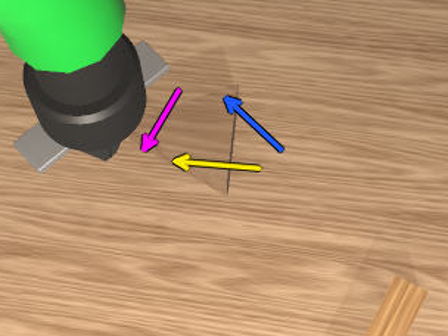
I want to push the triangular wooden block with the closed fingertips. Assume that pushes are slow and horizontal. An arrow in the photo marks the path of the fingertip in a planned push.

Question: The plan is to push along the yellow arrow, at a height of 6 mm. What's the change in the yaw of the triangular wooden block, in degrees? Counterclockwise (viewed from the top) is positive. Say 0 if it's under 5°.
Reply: -54
